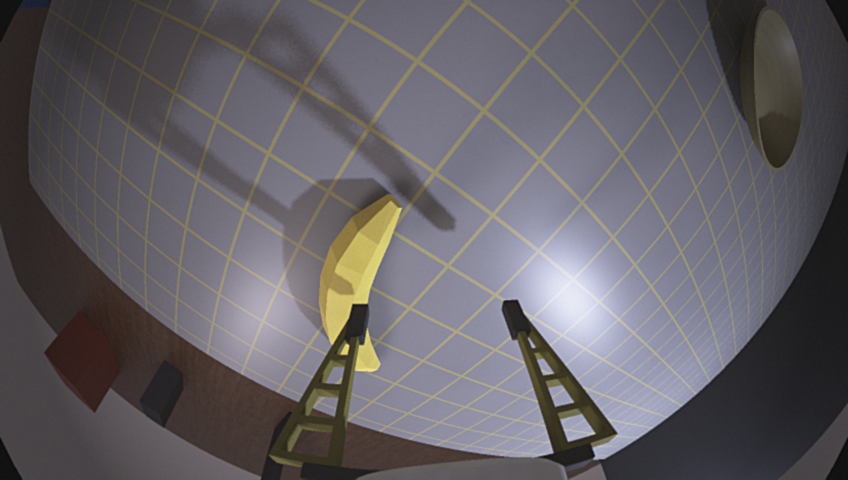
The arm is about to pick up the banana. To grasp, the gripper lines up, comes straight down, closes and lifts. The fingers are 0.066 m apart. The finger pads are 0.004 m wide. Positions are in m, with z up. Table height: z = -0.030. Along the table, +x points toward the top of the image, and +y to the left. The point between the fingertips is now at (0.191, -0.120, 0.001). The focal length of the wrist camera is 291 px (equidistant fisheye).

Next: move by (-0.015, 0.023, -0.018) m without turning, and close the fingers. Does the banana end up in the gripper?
No

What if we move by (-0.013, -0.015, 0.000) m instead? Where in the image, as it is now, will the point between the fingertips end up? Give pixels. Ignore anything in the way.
(465, 325)
